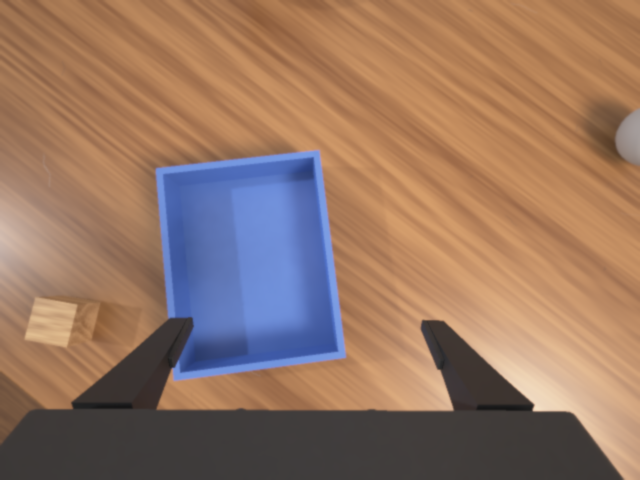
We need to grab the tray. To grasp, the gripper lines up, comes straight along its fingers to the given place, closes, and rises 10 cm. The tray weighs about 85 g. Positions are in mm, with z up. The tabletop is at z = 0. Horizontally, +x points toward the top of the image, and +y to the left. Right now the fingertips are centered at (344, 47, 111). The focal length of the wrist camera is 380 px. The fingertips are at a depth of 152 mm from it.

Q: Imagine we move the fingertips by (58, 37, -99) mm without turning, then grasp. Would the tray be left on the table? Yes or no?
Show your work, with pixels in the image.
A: Open fingertips: (184, 217) and (320, 219)
Their height above the table: 13 mm
Way in: a finger hits the tray at (323, 237).
Answer: Yes

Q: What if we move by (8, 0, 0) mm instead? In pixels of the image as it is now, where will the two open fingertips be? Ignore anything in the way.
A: (194, 300) and (420, 303)

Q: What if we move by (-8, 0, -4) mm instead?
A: (195, 340) and (418, 342)

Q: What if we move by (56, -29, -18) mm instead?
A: (273, 193) and (468, 197)

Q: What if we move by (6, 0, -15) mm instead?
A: (205, 303) and (411, 306)
